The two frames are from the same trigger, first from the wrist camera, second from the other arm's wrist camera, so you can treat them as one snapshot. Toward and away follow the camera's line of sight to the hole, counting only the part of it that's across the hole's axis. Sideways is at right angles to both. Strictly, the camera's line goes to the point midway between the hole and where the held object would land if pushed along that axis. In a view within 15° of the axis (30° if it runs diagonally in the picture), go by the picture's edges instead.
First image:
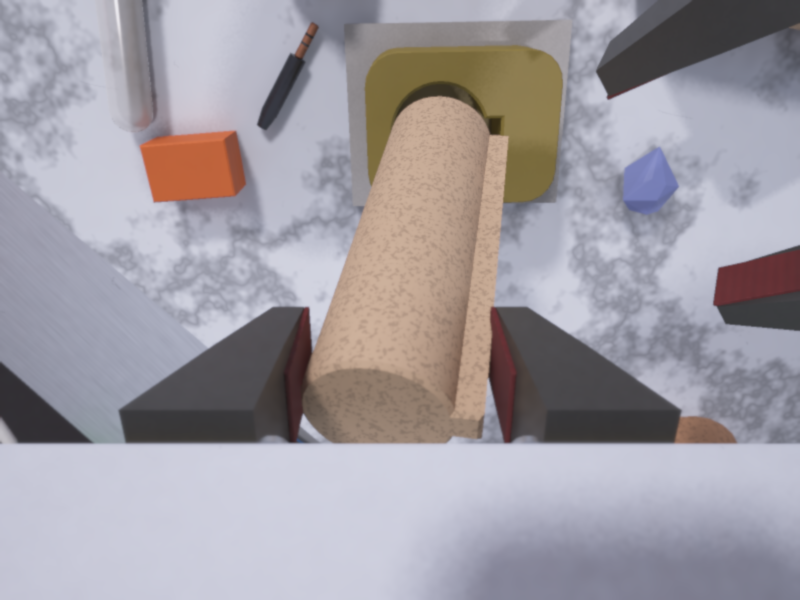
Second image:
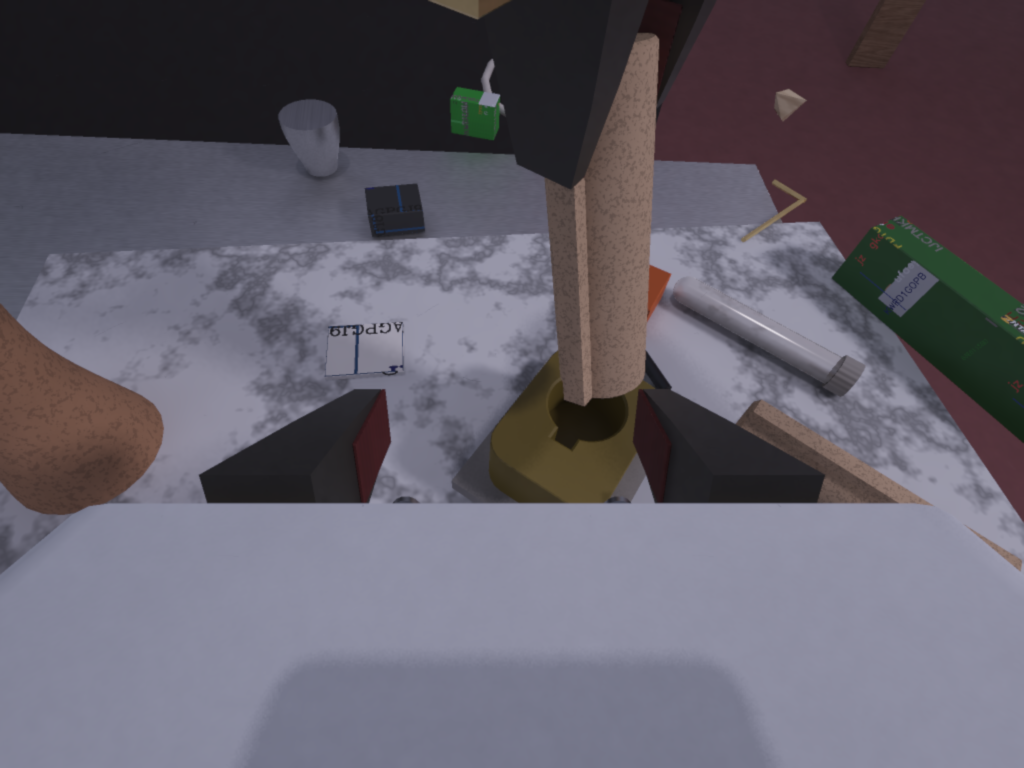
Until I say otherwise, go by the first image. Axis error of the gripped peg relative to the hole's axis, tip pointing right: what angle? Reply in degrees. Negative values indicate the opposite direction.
9.5
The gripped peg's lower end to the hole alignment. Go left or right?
Right
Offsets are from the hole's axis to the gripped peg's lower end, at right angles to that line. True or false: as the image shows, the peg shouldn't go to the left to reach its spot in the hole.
True
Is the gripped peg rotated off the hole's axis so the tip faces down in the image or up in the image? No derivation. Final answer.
Up
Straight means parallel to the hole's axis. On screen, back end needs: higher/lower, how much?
Higher, 19.2°
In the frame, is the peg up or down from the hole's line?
It's up from the line in the frame.
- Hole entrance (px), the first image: (439, 133)
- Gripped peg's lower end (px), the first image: (440, 142)
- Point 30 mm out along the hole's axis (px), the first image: (445, 150)
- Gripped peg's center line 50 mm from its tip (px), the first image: (417, 239)
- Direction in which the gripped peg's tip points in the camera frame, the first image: [0.17, -0.68, 0.71]
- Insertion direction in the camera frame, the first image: [0.00, -0.41, 0.91]
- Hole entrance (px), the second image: (587, 405)
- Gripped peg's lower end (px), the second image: (601, 373)
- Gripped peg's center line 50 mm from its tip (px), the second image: (599, 250)
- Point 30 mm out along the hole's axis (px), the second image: (601, 363)
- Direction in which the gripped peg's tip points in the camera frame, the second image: [0.12, 0.79, 0.61]
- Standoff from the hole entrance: 23.0 mm
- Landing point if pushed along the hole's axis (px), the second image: (590, 404)
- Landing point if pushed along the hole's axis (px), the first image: (436, 130)
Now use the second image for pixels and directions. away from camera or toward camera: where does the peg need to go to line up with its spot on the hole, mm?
toward camera, 0.8 mm
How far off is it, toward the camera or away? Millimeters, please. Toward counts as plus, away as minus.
-0.8 mm
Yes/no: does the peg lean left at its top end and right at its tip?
yes
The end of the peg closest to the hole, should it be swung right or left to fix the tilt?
It should be swung left.
